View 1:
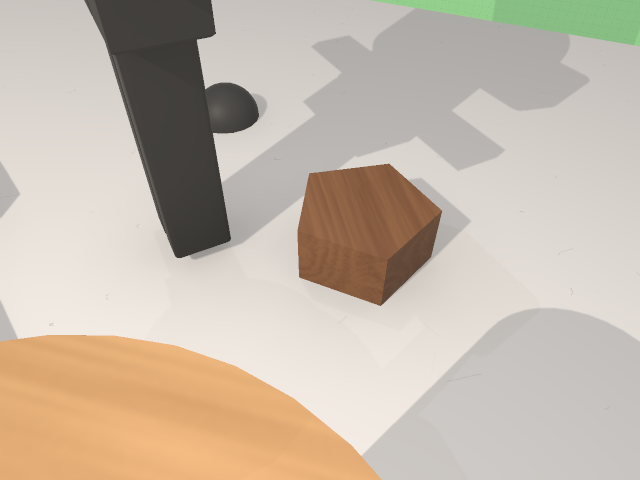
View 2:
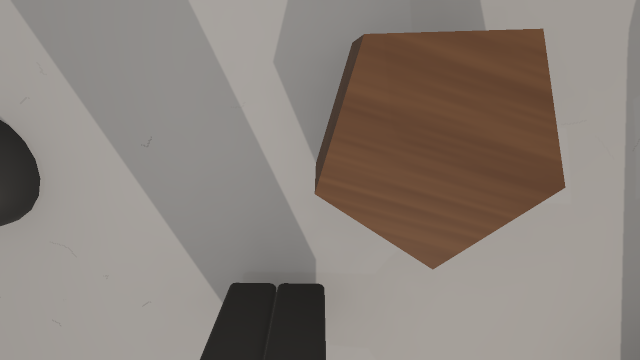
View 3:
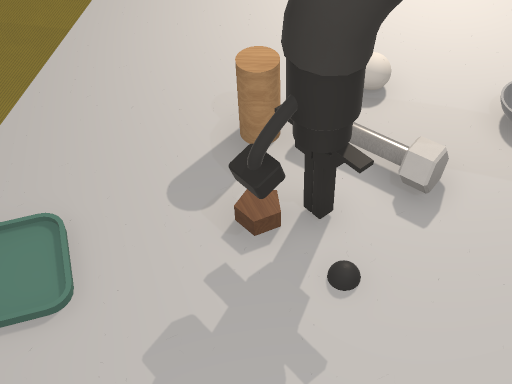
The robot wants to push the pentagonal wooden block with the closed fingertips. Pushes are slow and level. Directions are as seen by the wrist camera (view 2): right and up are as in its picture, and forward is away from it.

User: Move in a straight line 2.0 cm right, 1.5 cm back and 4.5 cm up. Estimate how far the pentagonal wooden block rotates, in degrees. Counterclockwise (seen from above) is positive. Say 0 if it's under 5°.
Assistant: -16

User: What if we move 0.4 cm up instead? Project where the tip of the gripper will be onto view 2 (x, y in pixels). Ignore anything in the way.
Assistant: (278, 297)

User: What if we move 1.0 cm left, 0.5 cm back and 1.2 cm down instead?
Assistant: (240, 359)
